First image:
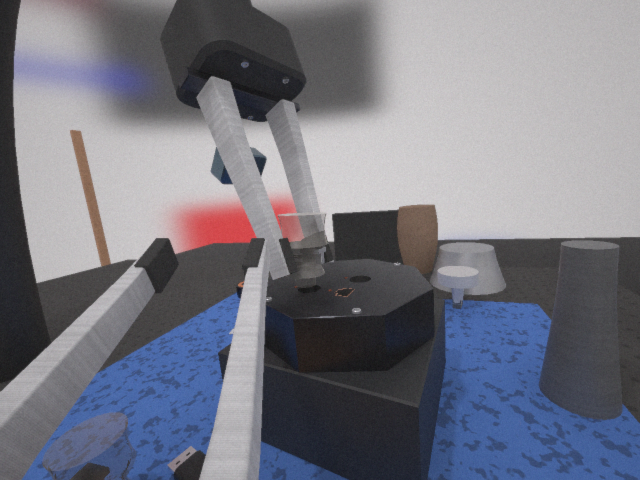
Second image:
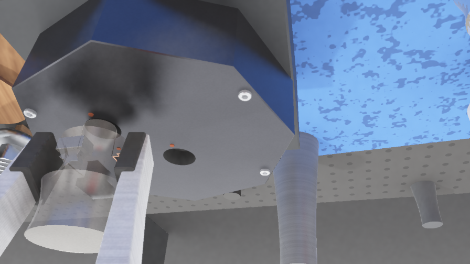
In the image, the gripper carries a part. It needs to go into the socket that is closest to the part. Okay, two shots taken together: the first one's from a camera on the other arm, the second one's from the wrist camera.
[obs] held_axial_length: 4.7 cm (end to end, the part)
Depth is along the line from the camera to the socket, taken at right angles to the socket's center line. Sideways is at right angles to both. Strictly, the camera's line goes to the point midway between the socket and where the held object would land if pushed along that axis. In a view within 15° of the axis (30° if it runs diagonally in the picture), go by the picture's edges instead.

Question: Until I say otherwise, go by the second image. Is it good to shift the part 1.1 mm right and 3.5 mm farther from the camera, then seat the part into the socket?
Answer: Not yet. Tilt the part's back end 3.4 deg left, pivoting on its tip. Then make that move, and slide it straight in.
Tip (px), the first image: [305, 284]
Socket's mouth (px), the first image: [309, 288]
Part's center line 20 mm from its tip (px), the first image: [304, 255]
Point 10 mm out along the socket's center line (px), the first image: [307, 274]
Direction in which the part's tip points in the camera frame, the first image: [0.04, 0.99, 0.15]
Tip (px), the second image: [100, 127]
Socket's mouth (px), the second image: [103, 129]
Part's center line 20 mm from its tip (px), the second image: [90, 170]
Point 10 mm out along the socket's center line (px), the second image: [97, 148]
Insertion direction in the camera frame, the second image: [0.06, -0.82, 0.56]
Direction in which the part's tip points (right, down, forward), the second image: [0.00, -0.84, 0.55]
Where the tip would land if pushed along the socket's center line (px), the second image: [101, 124]
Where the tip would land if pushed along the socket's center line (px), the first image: [305, 287]
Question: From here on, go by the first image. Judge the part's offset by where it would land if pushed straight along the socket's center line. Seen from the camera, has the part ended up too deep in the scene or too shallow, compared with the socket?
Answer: Too deep
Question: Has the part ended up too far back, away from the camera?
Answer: Yes
